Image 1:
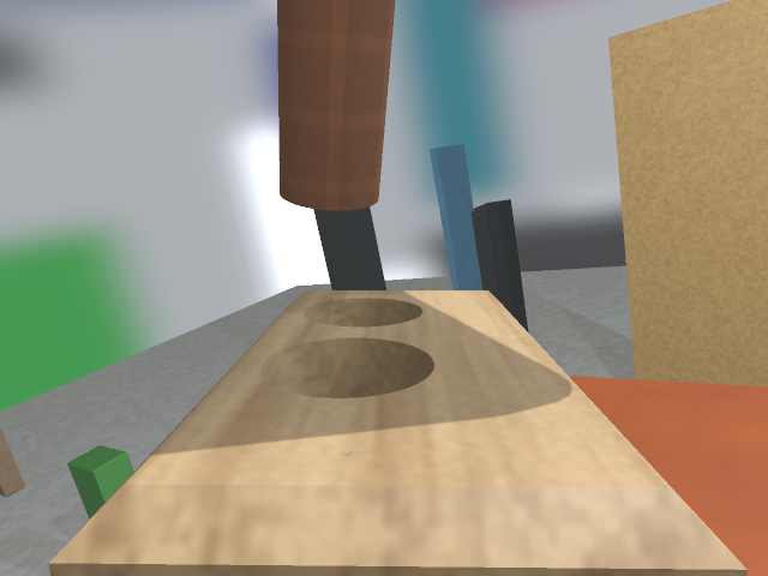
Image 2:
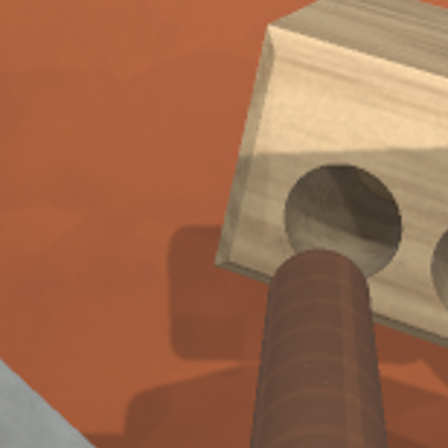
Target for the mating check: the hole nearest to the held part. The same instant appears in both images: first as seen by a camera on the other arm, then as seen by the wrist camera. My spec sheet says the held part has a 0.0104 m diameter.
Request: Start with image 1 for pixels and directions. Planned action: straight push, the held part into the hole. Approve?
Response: Not yet. Tilt the held part's rear end 4 degrees to the left and 16 degrees away from the viewer, pivoting on its tip. Shift the held part 3.4 mm to the right and 1.7 mm away from the viewer. Then slide it straight in.
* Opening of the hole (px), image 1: [363, 310]
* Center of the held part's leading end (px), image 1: [329, 194]
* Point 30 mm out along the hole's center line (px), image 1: [358, 26]
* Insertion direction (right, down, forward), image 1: [0.00, 0.98, 0.21]
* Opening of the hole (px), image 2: [342, 223]
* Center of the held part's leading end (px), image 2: [318, 297]
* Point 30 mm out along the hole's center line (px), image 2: [251, 328]
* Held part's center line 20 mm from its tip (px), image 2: [318, 380]
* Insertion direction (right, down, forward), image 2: [0.31, -0.22, 0.93]
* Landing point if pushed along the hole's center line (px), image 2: [352, 254]
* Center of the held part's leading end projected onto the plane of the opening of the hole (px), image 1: [333, 315]
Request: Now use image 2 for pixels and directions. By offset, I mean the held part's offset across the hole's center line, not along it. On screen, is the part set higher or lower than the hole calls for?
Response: lower
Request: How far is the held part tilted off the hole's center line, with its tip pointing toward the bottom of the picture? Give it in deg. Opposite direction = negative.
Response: 2
